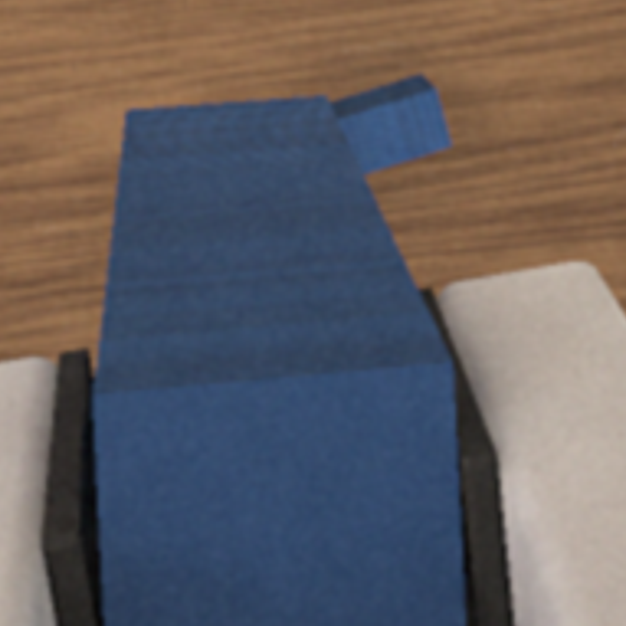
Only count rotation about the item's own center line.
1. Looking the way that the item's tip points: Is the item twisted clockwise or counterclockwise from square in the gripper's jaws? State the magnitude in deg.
5.2° clockwise
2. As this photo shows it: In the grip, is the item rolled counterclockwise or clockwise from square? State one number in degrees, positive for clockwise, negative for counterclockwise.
5.2
